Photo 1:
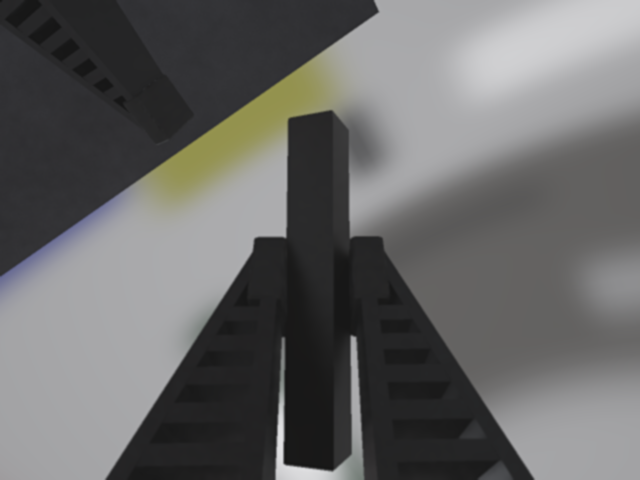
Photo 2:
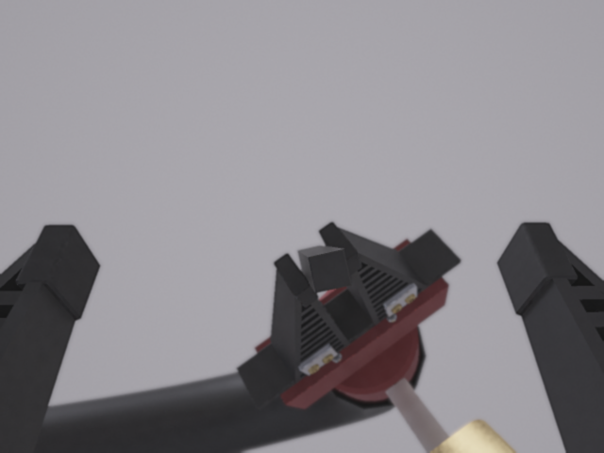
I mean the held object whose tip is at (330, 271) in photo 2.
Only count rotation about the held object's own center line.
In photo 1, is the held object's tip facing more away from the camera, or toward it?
away
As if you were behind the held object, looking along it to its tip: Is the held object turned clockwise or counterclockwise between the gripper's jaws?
counterclockwise
